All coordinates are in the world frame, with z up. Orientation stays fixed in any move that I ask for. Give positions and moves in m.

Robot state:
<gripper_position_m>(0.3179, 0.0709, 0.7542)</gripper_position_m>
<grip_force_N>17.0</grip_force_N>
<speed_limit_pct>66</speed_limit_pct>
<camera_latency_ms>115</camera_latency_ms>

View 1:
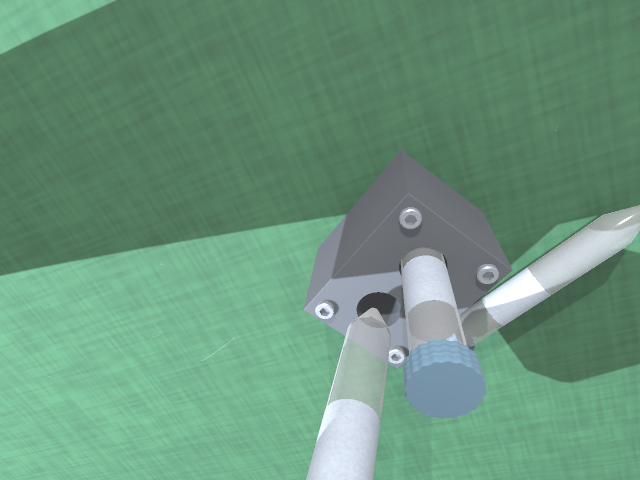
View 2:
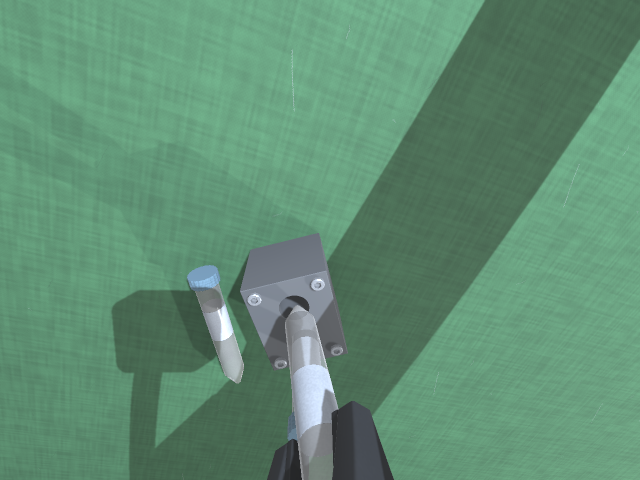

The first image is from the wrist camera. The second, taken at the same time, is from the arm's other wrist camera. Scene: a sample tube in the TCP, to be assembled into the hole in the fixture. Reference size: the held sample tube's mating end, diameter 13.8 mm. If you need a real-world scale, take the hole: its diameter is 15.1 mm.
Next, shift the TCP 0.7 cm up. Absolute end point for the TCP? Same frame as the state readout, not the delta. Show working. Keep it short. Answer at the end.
Now at (0.3179, 0.0709, 0.7542)
Move by (0.0000, 0.0000, 0.0070)
x: 0.3179 + 0.0000 = 0.3179
y: 0.0709 + 0.0000 = 0.0709
z: 0.7542 + 0.0070 = 0.7612
So: (0.3179, 0.0709, 0.7612)
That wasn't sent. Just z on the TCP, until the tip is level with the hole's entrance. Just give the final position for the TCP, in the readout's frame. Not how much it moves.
(0.3179, 0.0709, 0.7526)
